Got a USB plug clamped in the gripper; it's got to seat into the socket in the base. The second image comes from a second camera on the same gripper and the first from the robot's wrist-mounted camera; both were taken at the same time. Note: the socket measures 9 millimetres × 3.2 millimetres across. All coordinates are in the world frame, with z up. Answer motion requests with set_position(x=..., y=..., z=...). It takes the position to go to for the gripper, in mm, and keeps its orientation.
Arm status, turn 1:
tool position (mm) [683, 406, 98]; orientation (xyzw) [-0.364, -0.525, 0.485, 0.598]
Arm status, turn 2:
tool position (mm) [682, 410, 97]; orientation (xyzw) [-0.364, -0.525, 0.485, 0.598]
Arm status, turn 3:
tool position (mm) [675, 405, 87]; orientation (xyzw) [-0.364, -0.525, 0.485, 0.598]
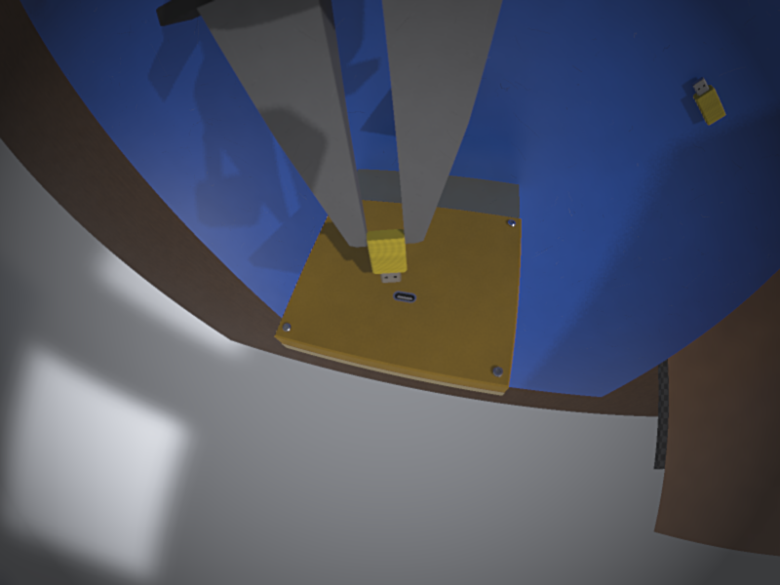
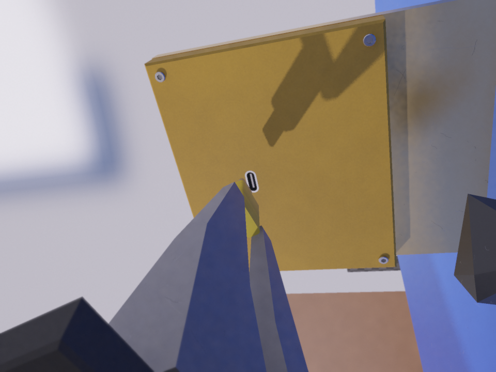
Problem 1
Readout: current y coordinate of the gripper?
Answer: 405 mm
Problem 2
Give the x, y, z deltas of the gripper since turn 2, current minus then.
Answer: [-7, -5, -10]
